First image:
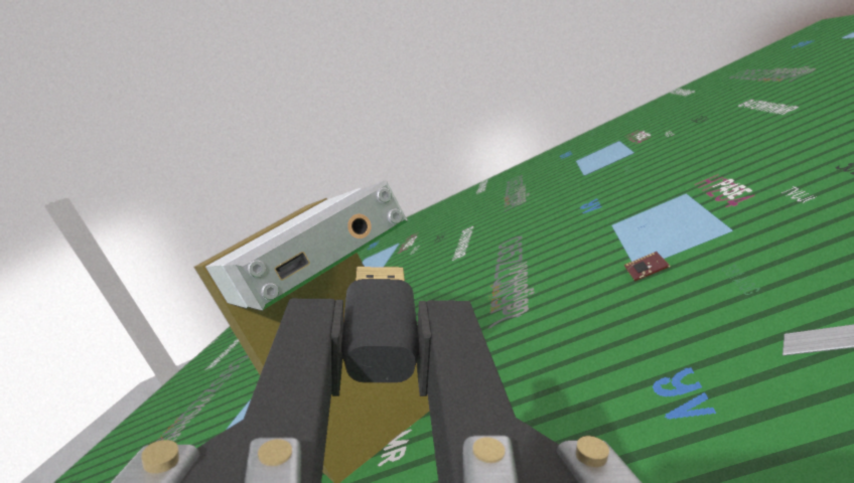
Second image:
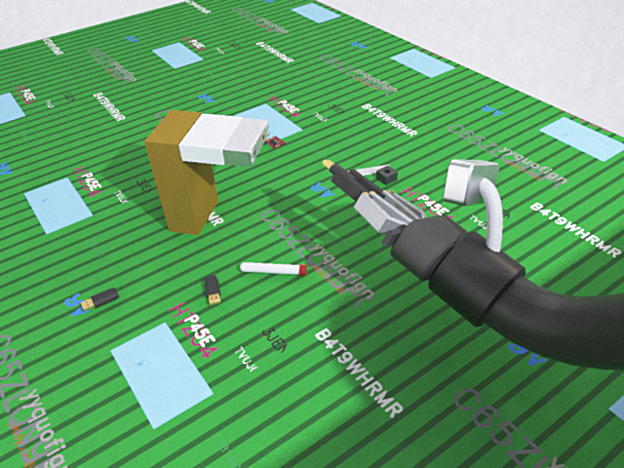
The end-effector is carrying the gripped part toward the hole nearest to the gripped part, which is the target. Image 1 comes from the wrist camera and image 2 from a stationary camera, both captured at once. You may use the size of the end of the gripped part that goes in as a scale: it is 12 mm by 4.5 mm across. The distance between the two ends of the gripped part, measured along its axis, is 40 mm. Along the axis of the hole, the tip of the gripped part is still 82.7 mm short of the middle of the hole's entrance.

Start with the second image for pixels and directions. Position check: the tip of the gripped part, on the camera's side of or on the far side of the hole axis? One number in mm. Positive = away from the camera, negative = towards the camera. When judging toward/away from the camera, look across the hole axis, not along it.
2.1
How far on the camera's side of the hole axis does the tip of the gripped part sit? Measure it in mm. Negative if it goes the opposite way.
-2.1
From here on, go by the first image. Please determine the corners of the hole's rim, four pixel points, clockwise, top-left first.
(274, 268), (303, 252), (309, 263), (281, 279)
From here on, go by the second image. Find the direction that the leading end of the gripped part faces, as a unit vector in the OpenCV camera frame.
[-0.69, -0.60, 0.41]
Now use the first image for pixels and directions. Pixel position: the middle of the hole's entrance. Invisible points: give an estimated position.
(292, 265)
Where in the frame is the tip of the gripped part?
(380, 274)
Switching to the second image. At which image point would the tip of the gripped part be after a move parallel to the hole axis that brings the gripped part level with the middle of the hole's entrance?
(255, 154)
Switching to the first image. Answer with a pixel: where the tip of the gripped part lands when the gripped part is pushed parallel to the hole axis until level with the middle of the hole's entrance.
(297, 274)
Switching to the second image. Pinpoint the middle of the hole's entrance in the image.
(255, 151)
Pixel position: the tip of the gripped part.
(325, 161)
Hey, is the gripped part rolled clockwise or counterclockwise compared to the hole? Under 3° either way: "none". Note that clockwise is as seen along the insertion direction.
Clockwise
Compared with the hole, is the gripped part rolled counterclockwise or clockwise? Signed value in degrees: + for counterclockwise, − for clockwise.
-26.5
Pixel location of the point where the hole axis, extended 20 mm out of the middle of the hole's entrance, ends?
(272, 153)
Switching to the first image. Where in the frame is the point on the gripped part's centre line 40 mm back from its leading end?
(380, 364)
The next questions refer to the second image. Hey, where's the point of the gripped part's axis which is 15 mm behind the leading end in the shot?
(335, 169)
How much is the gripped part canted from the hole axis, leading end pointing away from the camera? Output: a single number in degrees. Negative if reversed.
20.5
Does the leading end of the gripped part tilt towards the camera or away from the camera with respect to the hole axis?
Away
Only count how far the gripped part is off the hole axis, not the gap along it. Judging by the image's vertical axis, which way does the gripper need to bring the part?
Up
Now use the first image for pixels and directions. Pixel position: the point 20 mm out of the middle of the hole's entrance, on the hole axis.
(306, 265)
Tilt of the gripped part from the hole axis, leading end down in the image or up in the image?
Up
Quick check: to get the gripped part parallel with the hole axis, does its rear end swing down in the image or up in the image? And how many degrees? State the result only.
Up, 26.6°
